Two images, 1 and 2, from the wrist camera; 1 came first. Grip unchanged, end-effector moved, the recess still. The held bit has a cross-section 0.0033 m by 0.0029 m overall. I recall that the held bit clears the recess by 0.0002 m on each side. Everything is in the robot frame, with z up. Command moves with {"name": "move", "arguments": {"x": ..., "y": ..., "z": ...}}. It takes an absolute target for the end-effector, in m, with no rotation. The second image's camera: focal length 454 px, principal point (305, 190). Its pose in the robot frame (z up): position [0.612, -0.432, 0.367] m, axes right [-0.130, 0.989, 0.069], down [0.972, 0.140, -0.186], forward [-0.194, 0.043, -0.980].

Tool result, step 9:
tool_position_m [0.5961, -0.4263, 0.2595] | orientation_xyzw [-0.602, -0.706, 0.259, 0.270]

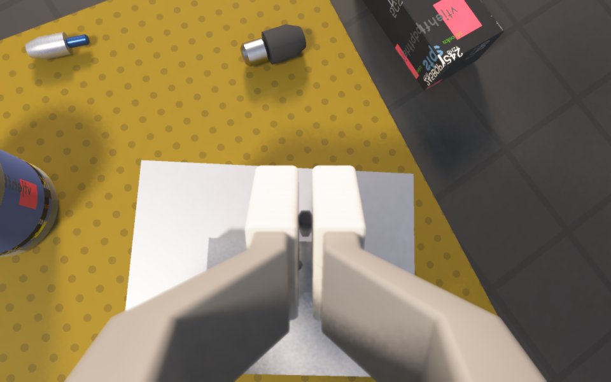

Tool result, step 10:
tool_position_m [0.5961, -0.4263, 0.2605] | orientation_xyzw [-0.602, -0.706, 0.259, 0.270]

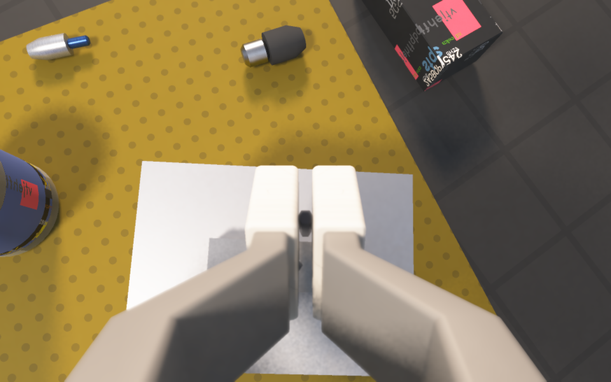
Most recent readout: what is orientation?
[-0.602, -0.706, 0.259, 0.270]
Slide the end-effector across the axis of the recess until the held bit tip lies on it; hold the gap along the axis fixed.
{"name": "move", "arguments": {"x": 0.6056, "y": -0.4275, "z": 0.2605}}
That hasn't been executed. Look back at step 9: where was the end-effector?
[0.5961, -0.4263, 0.2595]
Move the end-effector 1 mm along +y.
{"name": "move", "arguments": {"x": 0.5961, "y": -0.4253, "z": 0.2605}}
